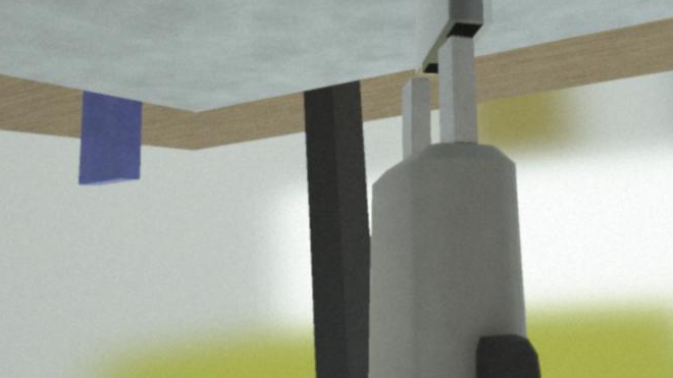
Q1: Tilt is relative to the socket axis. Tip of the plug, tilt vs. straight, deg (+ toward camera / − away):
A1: -3°
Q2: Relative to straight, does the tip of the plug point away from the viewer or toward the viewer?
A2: away
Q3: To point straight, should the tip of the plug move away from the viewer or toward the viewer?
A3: toward
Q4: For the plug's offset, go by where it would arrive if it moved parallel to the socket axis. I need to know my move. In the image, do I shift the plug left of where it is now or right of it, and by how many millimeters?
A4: Right of it, 3 mm
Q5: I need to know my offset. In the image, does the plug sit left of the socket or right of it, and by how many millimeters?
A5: Left of it, 3 mm
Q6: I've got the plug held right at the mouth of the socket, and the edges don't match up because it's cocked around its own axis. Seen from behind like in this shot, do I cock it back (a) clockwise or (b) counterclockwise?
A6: b
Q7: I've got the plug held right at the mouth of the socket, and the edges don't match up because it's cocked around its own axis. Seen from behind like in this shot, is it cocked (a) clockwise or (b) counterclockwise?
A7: a
